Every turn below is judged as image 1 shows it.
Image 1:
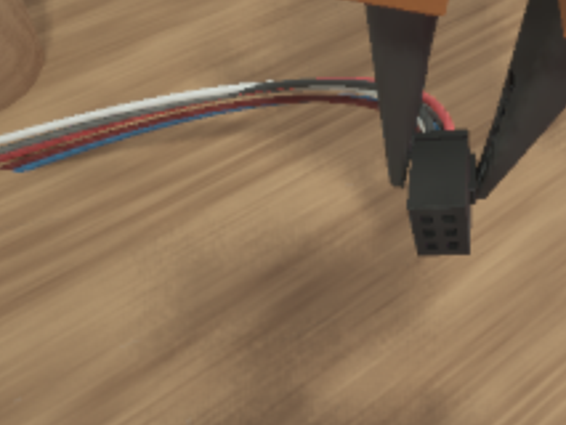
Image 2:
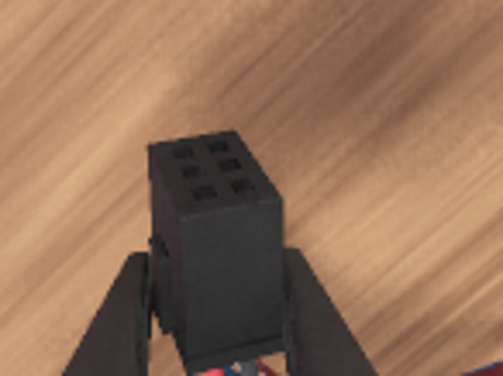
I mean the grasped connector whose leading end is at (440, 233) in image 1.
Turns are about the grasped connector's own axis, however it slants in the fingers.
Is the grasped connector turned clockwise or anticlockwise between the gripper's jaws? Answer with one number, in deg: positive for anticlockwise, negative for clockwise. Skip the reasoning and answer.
16.2
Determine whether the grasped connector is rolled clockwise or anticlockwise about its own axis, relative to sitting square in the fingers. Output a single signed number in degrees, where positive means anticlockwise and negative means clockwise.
16.2
